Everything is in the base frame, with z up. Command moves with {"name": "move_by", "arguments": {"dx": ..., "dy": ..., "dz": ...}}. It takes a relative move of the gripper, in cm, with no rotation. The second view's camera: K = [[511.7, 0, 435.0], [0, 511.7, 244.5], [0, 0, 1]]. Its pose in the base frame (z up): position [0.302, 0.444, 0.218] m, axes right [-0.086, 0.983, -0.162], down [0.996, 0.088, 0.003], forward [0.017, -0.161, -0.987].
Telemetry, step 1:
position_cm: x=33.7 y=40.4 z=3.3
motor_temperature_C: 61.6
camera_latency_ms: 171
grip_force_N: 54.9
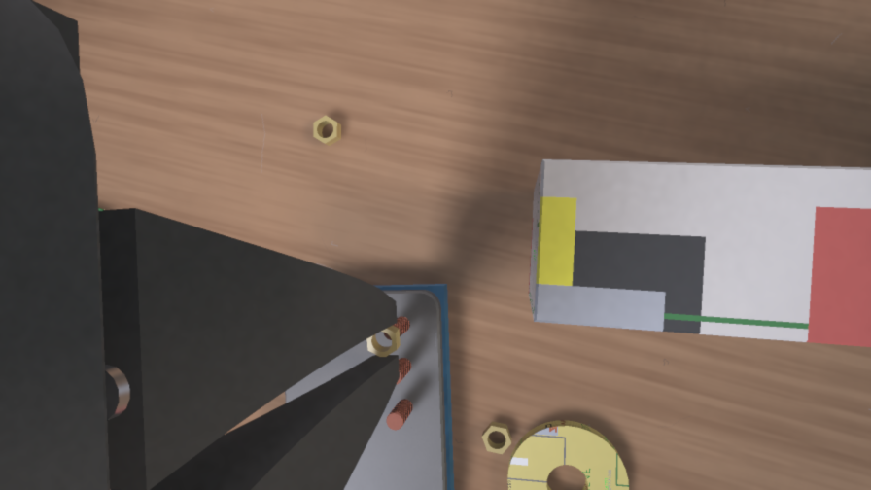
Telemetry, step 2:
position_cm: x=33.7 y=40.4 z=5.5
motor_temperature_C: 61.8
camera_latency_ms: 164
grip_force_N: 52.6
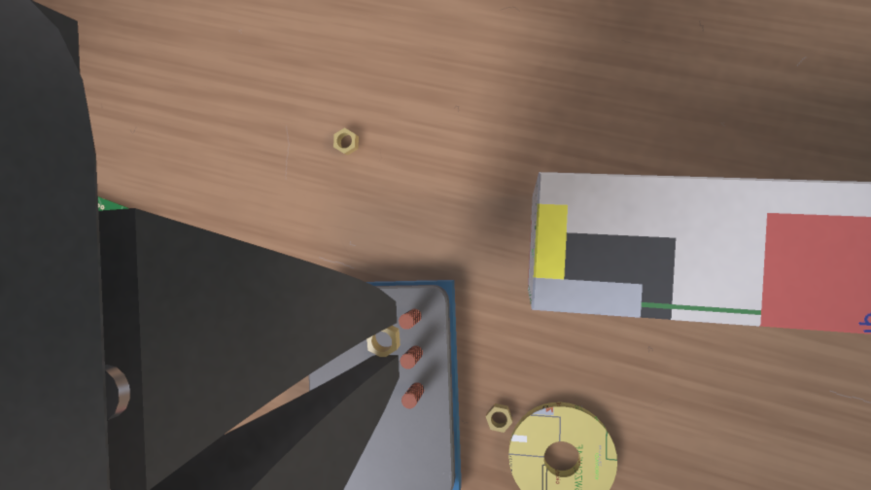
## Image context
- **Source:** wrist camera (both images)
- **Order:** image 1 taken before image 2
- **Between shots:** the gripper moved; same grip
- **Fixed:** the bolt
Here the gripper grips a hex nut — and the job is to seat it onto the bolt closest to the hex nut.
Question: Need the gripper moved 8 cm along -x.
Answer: {"name": "move_by", "arguments": {"dx": -8.0, "dy": 0.0, "dz": 0.0}}

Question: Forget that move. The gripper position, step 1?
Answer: x=33.7 y=40.4 z=3.3
